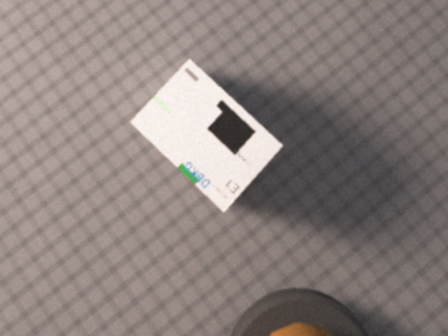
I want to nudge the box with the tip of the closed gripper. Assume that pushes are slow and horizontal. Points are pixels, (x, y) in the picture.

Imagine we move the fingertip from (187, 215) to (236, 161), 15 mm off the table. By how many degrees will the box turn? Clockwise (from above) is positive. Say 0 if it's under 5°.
-40
